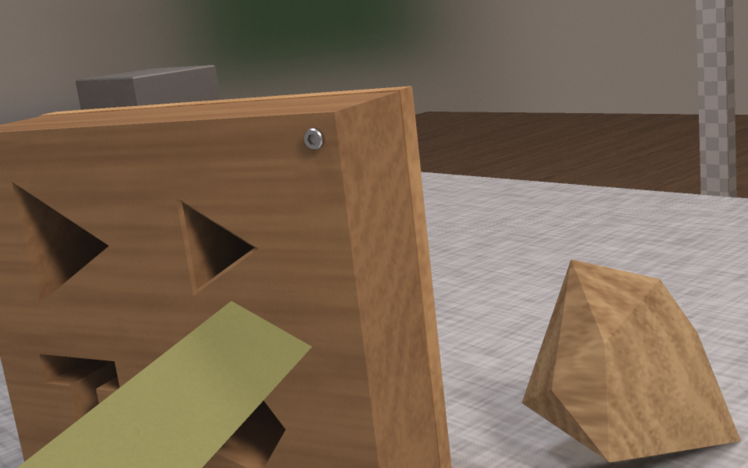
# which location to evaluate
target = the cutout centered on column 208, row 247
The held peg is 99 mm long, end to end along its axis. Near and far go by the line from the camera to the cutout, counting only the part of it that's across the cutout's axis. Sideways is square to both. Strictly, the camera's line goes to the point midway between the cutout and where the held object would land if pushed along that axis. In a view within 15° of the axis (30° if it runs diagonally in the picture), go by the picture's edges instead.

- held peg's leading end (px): (261, 345)
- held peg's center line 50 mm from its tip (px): (148, 453)
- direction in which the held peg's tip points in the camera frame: [0.28, -0.27, 0.92]
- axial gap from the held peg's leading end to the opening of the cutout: 12.0 mm
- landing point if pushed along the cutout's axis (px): (289, 326)
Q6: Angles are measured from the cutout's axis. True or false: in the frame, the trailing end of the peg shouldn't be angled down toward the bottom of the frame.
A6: True
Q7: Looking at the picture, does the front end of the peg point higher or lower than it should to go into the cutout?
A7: higher
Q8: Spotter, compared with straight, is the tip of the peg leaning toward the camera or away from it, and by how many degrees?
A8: Away from the camera, 9°
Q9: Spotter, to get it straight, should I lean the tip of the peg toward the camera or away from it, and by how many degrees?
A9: Toward the camera, 9°
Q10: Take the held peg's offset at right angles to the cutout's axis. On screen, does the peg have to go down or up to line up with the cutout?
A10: Up
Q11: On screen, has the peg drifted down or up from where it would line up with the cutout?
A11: Down
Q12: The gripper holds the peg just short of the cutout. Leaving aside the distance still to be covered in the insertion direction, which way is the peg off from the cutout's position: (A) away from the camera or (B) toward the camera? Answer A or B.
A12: B
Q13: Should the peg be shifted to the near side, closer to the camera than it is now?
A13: No
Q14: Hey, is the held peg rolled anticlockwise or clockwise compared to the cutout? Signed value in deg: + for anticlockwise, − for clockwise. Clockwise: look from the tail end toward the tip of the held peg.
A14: -2
